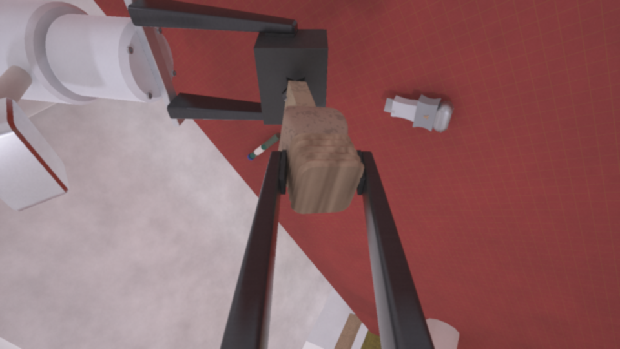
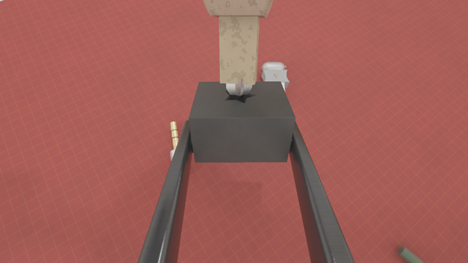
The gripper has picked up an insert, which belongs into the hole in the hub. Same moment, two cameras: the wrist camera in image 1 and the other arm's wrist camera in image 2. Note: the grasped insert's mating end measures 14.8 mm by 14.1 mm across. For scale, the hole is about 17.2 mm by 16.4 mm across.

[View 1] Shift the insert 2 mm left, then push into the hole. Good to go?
Not yet. That move goes the wrong way. Tilt the insert's back end 12 deg left, pivoting on its tip. Twist it 11 deg counterclockwise, as seen from its back end. Move the insert 2 mm right. Then slide it straight in.
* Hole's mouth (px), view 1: [296, 88]
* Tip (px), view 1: [293, 90]
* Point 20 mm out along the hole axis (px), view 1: [294, 105]
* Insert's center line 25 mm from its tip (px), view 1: [300, 111]
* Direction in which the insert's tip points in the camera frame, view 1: [-0.21, -0.70, 0.68]
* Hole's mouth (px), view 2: [238, 95]
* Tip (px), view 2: [238, 93]
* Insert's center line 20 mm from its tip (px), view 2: [239, 57]
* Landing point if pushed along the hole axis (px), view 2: [238, 96]
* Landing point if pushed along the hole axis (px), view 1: [293, 88]
